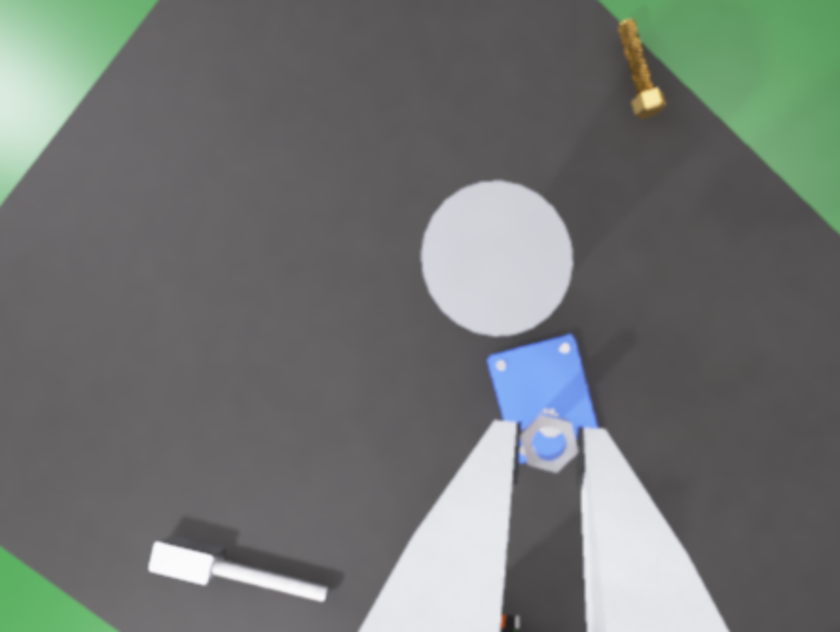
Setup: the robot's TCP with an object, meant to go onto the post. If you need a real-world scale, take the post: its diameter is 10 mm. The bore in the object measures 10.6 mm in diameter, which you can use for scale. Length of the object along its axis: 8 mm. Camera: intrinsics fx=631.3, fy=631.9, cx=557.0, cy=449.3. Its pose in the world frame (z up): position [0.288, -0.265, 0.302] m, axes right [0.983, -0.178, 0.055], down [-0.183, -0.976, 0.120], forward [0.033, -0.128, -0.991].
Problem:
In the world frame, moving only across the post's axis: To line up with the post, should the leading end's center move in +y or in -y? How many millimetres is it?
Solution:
-y, 1.1 mm
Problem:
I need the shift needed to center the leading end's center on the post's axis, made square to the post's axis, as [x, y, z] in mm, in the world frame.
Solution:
[3.5, -1.1, 0.0]
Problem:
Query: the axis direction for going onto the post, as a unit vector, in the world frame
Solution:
[0.00, 0.00, -1.00]
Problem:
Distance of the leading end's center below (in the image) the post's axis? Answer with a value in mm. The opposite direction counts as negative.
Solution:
-0.5
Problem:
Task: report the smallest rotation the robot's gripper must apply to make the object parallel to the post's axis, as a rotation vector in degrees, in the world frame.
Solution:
[-4, 1, 0]
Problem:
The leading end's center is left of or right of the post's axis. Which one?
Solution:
Left
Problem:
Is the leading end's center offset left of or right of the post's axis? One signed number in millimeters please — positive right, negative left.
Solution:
-3.7
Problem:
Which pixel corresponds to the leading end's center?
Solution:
(548, 439)
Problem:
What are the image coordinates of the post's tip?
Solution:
(551, 425)
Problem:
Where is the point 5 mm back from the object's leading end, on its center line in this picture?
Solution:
(549, 442)
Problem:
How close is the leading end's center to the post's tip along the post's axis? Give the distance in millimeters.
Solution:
Hard to tell from nearly end-on: probably 46 to 73 mm. A side view would help.
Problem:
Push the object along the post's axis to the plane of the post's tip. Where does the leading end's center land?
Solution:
(542, 424)
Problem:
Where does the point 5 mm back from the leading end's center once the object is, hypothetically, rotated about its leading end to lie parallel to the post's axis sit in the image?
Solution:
(549, 440)
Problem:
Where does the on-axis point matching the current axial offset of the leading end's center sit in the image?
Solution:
(559, 440)
